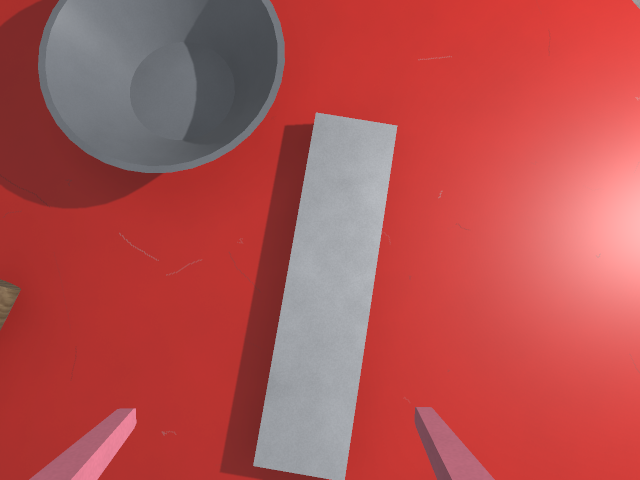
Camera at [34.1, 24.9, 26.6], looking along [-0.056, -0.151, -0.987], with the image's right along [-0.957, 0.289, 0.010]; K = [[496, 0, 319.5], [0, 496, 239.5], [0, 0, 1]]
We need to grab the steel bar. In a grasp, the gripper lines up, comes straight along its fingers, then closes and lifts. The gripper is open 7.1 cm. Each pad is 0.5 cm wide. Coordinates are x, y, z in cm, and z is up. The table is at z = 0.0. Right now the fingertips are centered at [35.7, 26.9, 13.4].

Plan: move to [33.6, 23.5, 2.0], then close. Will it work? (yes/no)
no

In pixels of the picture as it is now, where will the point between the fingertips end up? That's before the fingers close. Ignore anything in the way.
[316, 289]

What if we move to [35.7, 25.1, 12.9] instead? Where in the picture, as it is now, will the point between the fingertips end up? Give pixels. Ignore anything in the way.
[259, 345]

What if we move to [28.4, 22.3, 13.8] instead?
[488, 166]

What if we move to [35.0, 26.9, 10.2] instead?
[304, 389]

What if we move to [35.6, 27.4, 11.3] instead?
[290, 417]

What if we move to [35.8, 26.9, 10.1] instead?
[282, 396]

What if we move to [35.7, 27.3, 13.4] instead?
[280, 432]

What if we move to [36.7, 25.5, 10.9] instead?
[239, 362]

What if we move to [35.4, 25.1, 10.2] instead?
[278, 338]
